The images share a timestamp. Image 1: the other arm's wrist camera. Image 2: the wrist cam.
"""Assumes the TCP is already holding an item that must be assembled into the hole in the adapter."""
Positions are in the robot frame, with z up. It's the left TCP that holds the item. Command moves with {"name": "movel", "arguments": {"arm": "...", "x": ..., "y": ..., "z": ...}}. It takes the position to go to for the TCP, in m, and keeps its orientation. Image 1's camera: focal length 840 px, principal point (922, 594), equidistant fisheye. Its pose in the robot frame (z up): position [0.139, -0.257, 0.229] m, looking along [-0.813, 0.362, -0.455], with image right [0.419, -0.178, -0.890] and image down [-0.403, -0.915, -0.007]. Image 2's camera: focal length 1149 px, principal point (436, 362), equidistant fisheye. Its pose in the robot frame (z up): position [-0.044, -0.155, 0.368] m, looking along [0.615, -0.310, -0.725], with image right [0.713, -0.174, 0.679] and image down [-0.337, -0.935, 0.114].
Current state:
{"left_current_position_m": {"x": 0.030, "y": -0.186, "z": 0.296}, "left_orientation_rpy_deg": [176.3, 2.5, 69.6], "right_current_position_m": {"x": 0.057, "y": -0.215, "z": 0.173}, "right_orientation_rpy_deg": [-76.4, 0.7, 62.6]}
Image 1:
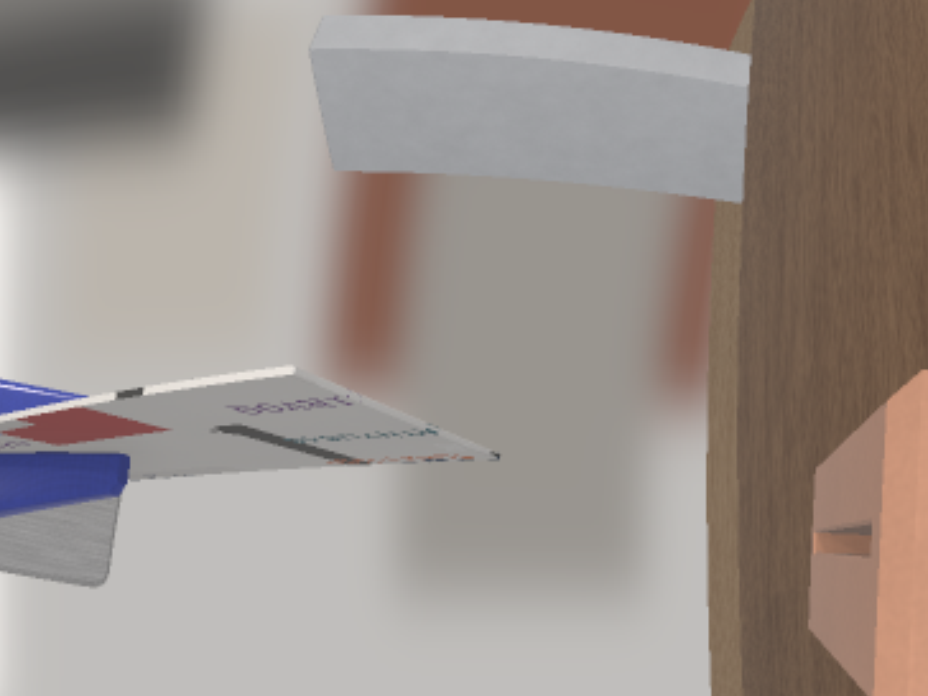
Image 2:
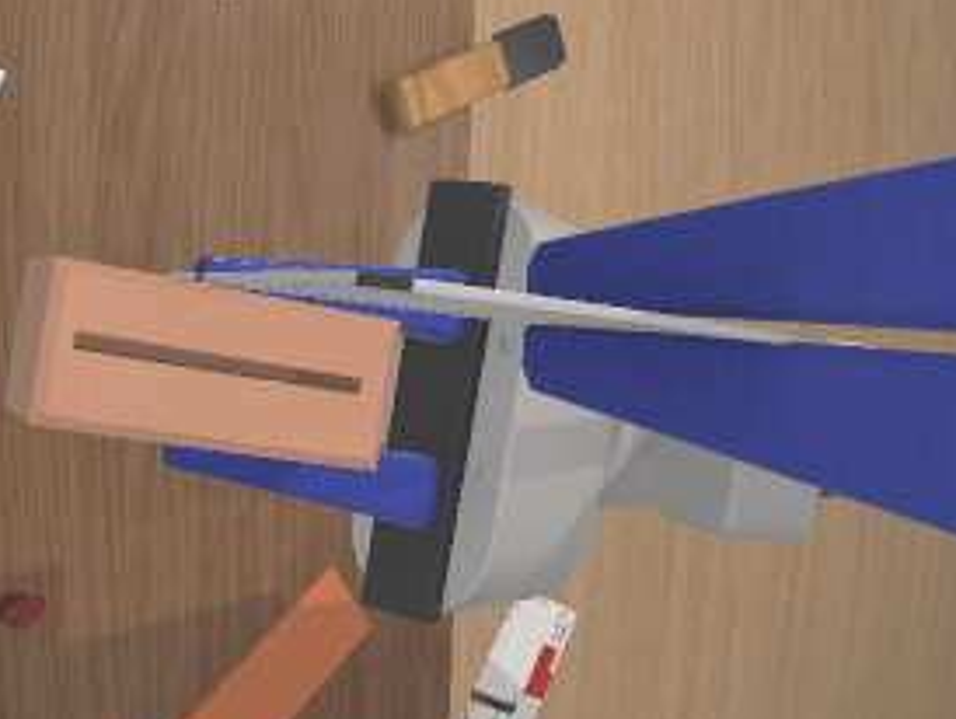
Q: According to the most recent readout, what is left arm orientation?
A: [176.3, 2.5, 69.6]
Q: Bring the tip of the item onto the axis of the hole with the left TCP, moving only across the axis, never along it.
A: {"name": "movel", "arguments": {"arm": "left", "x": 0.024, "y": -0.197, "z": 0.296}}
